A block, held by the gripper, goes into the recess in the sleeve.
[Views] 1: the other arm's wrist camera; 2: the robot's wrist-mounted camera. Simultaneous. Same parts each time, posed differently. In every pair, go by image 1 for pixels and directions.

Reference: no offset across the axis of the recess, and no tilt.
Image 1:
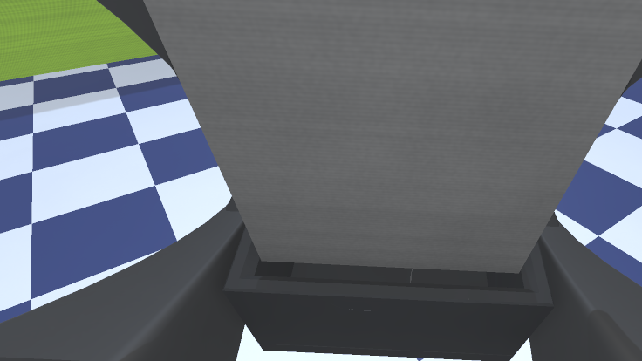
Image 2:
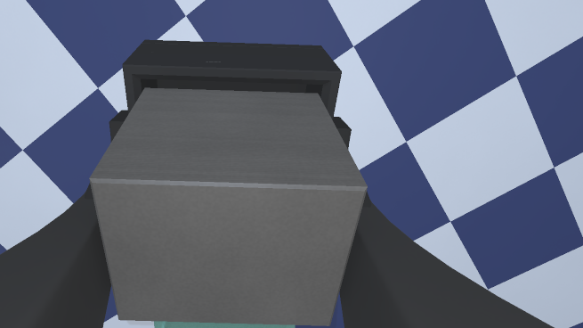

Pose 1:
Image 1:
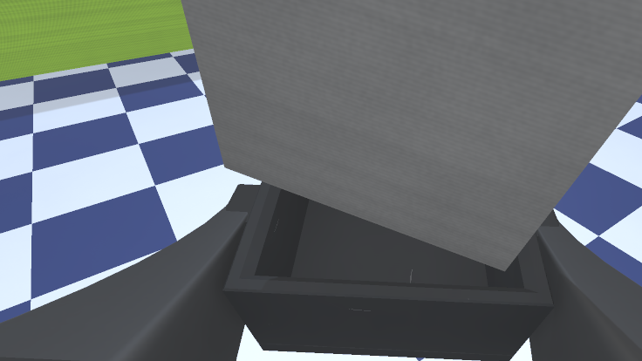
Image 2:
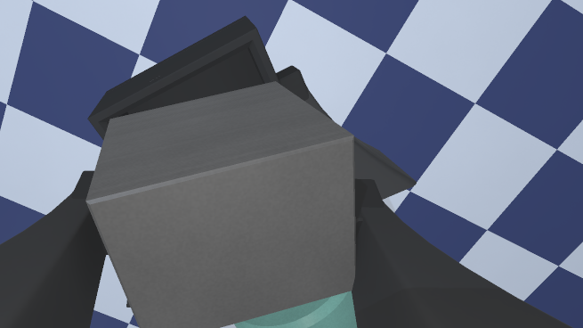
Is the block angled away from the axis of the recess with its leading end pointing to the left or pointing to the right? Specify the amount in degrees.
7.4° left

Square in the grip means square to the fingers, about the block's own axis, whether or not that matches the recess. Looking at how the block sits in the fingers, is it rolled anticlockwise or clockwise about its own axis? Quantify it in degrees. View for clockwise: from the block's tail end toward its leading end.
11.8° anticlockwise

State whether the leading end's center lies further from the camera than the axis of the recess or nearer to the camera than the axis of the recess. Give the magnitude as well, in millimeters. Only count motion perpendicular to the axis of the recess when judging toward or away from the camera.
0.2 mm nearer
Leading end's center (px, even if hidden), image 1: (396, 150)
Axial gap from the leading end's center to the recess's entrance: 14.4 mm

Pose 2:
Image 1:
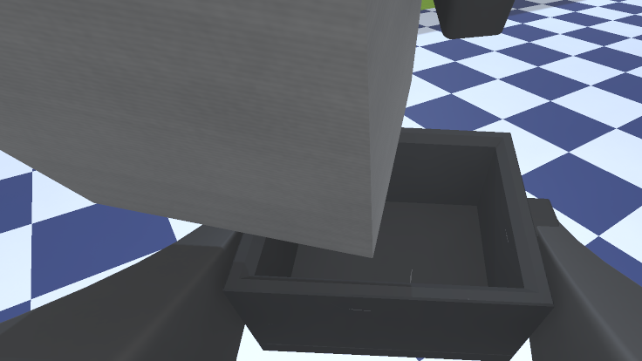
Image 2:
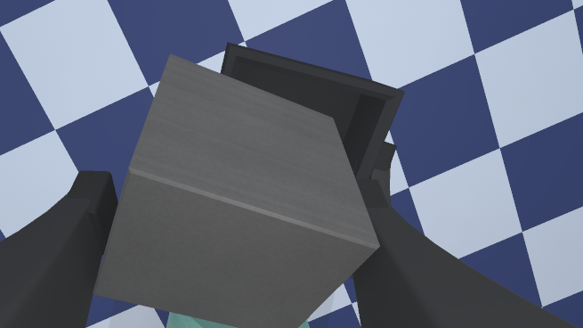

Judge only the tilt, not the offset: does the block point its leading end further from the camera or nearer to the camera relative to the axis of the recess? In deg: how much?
17.5° further

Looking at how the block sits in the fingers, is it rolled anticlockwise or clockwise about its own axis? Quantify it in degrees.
20.5° clockwise
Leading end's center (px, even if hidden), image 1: (267, 138)
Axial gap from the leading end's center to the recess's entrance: 16.7 mm

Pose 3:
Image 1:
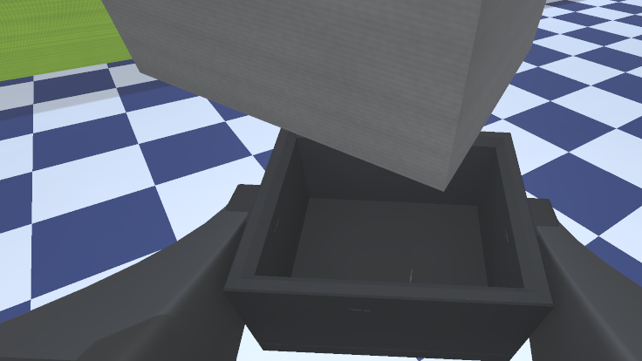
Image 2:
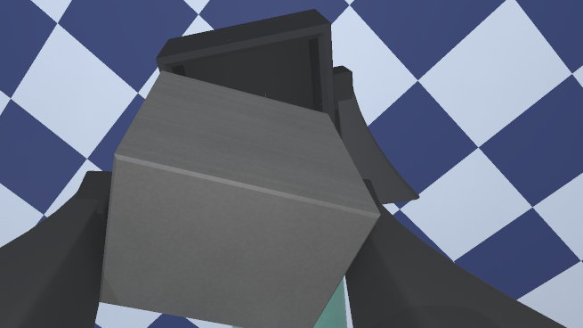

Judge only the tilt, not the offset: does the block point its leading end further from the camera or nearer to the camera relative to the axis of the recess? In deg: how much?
0.0°

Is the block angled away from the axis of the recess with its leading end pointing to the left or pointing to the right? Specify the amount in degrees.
0.0°

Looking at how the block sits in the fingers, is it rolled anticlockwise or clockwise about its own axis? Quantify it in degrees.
13.0° clockwise

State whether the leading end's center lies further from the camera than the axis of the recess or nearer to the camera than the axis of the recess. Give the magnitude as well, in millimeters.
1.1 mm further
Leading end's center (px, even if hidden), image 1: (349, 63)
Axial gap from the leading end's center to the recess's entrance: 33.1 mm

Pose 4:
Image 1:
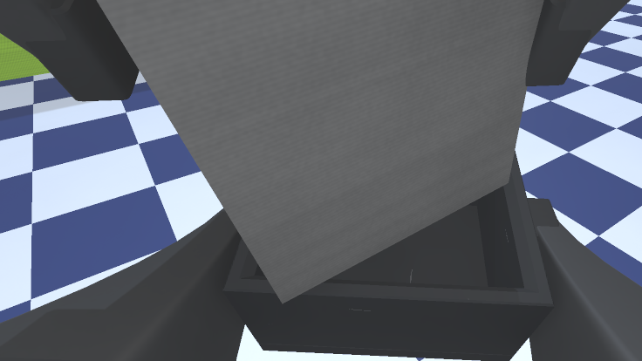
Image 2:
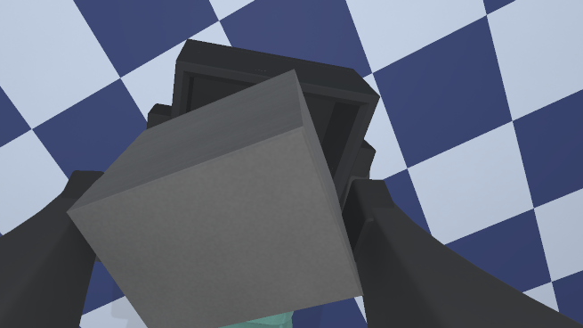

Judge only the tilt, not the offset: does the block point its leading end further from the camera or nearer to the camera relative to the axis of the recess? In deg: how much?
3.4° nearer

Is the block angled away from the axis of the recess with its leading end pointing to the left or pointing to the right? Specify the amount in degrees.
6.5° right

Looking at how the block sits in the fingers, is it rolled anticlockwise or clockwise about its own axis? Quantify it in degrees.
25.2° anticlockwise

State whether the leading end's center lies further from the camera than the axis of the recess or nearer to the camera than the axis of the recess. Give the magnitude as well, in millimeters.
0.5 mm further
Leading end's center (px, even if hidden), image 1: (359, 182)
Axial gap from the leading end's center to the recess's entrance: 4.1 mm
